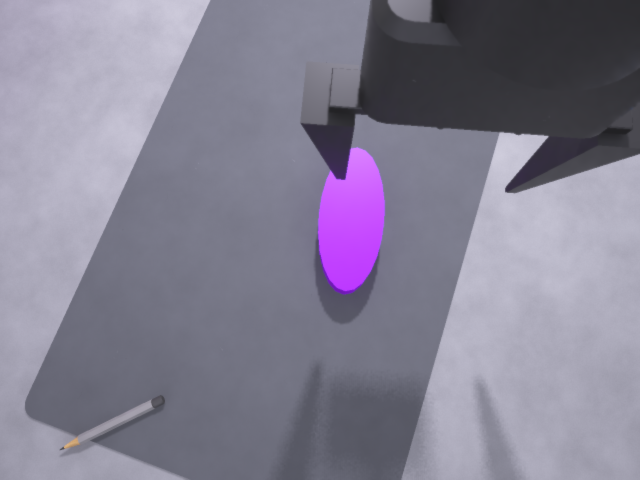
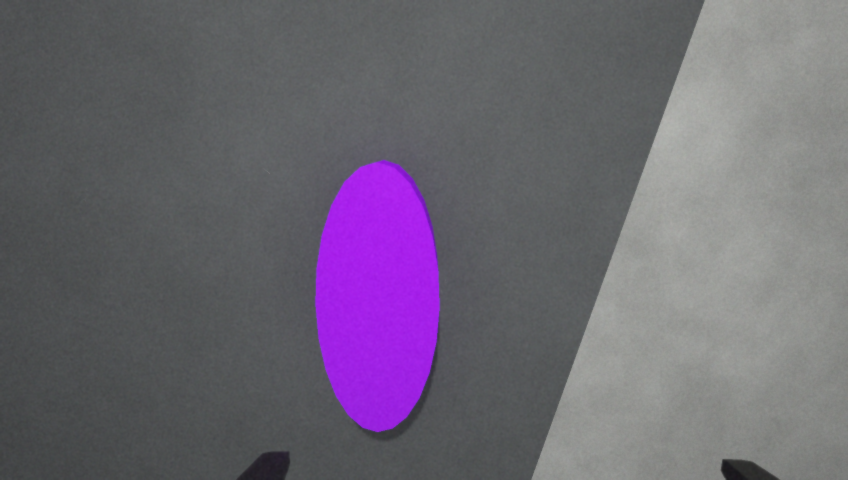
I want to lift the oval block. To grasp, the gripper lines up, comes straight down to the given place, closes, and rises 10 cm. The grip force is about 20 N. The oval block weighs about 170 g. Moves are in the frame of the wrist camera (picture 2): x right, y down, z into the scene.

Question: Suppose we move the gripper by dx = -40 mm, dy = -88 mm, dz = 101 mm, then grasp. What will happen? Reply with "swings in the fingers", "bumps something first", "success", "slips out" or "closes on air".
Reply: slips out
